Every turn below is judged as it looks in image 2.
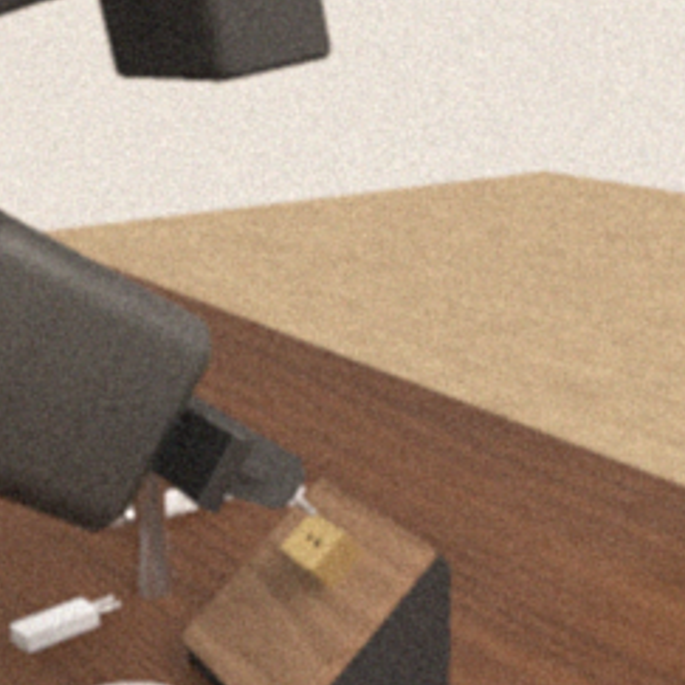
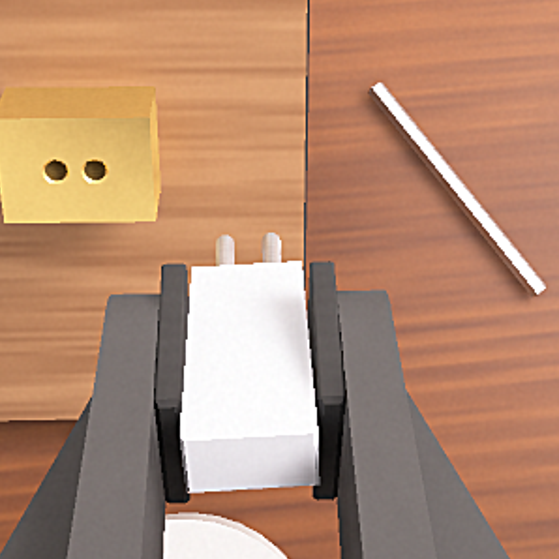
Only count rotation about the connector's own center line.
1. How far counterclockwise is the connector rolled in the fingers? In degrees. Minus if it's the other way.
+3

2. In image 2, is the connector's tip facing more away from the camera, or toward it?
Away

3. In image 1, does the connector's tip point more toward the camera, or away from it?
Away
